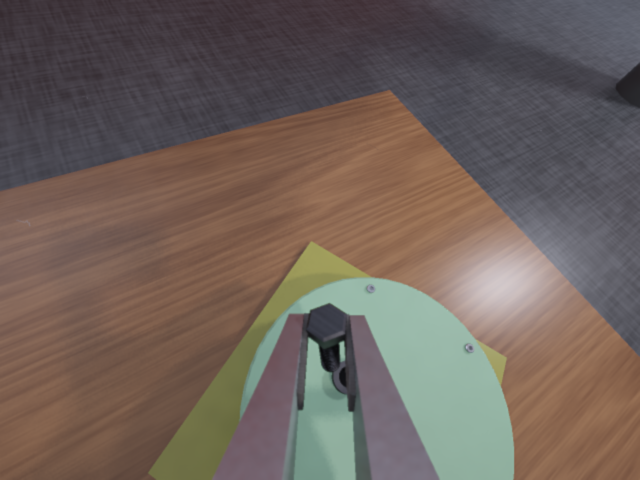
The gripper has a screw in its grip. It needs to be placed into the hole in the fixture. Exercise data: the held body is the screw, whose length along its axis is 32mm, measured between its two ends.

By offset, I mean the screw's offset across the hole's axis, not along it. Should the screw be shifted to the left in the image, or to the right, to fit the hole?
It should be shifted to the right.
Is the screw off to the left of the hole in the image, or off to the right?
It's off to the left.
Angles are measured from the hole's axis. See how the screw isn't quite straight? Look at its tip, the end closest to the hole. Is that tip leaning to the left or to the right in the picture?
Right
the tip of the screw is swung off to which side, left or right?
right
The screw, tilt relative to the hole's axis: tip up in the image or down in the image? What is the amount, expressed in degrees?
Down, 17°
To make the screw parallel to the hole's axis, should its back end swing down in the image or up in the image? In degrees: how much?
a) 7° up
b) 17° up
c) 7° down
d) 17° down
d
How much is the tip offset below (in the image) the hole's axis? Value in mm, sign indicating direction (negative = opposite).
-3.5
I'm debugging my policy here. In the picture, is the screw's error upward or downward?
Upward
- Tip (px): (330, 362)
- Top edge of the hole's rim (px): (348, 366)
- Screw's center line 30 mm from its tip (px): (326, 323)
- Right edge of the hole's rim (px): (358, 376)
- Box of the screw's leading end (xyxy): [321, 353, 340, 372]
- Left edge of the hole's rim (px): (338, 376)
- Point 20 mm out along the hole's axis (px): (360, 373)
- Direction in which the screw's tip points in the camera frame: [0.07, 0.72, 0.69]
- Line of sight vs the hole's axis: 15°
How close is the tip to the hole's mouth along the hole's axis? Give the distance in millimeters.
Can't tell exactly when looking along the axis: roughly 12 to 28 mm. A side view would settle it.
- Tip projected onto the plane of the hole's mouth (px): (321, 368)
